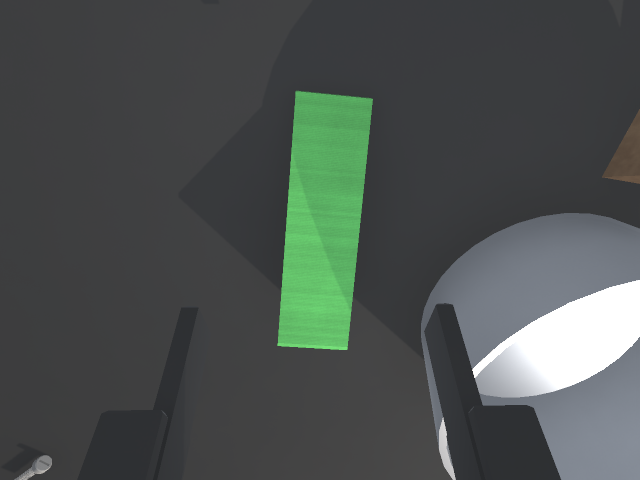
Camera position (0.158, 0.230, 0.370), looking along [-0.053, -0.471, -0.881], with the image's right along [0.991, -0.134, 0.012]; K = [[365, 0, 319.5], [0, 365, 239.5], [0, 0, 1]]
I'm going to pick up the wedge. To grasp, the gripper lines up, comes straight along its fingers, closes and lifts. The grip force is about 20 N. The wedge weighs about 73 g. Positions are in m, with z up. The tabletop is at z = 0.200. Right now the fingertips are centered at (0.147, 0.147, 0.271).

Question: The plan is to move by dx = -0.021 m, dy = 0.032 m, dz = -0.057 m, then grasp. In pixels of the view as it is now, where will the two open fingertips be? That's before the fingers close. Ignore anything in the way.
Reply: (173, 181) and (346, 180)

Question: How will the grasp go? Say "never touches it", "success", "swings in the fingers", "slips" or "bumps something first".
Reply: bumps something first

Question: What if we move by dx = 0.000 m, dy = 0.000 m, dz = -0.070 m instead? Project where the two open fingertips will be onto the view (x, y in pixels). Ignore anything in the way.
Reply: (241, 227) and (391, 226)

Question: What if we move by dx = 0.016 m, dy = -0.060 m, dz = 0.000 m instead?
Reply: (283, 423) and (466, 421)

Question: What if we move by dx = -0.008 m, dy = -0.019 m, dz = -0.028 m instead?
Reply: (216, 310) and (392, 308)

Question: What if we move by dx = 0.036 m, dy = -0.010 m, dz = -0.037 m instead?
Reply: (314, 270) and (487, 269)

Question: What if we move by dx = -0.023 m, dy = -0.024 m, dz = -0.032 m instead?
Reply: (189, 316) and (358, 314)

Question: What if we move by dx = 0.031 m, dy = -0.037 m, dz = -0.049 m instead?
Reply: (312, 302) and (464, 301)

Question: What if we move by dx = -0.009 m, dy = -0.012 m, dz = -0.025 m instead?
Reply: (207, 302) and (390, 300)
